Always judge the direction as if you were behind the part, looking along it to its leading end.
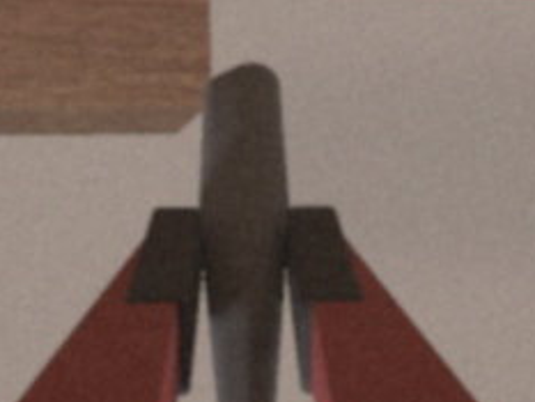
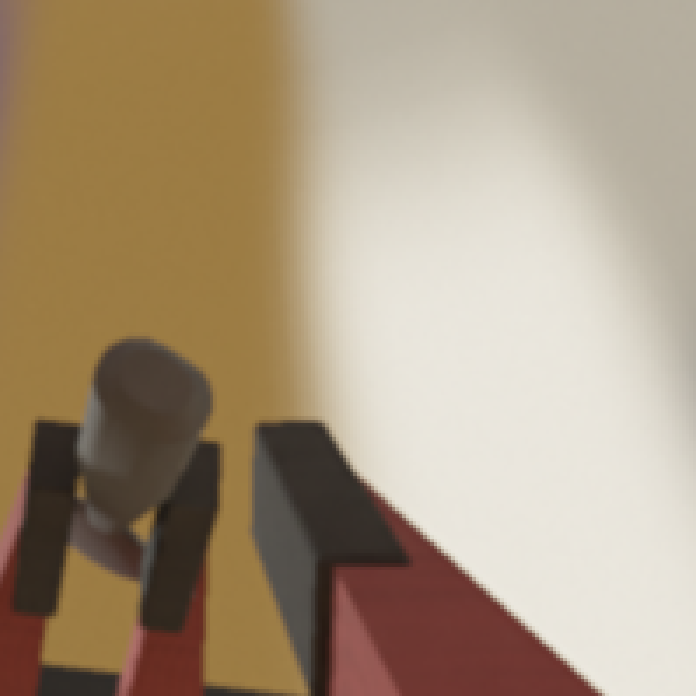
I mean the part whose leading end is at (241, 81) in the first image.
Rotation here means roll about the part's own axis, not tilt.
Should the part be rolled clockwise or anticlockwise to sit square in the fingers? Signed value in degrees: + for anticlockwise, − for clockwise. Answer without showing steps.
-27

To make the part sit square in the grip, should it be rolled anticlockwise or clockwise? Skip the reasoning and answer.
Clockwise
